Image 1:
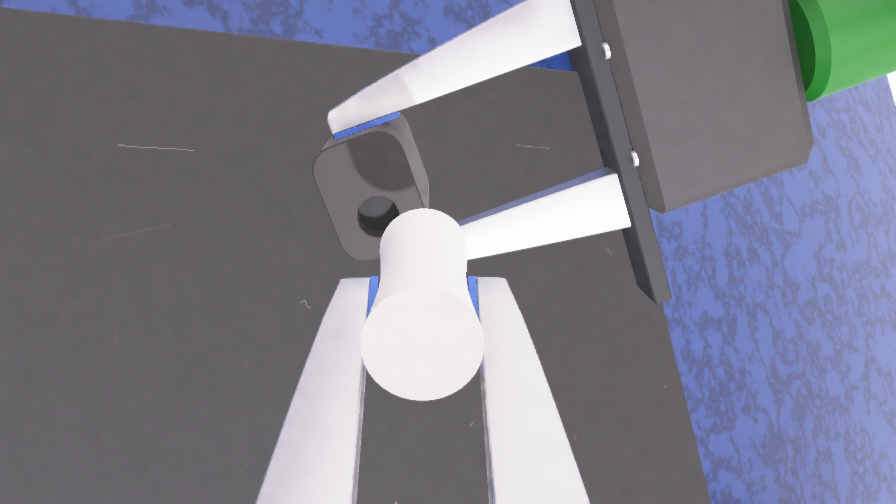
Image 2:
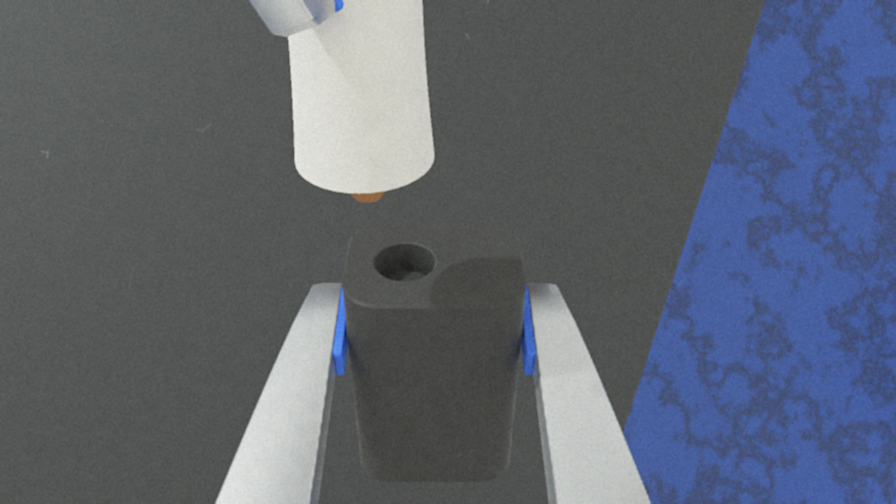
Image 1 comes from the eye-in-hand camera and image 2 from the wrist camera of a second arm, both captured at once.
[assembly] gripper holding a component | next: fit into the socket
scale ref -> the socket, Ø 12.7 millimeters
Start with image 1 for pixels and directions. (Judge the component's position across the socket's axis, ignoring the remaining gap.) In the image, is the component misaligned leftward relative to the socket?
No

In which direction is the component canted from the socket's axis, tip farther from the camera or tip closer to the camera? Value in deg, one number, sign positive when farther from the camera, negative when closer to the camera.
0
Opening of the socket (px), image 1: (378, 217)
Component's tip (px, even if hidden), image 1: (423, 242)
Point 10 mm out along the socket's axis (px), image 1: (375, 226)
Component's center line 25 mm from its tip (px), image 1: (423, 273)
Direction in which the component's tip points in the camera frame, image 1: [-0.02, -0.31, 0.95]
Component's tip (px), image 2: (367, 195)
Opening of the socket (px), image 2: (404, 260)
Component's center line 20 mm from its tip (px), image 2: (360, 86)
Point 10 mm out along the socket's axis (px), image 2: (403, 221)
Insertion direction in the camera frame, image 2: [0.00, 0.79, 0.61]
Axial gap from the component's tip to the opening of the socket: 24.4 mm
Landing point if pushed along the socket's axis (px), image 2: (375, 301)
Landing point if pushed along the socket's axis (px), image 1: (424, 219)

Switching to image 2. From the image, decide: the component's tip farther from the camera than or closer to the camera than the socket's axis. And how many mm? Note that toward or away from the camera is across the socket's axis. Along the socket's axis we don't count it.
12.4 mm closer

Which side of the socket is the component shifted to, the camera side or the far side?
The camera side, 12.4 mm.
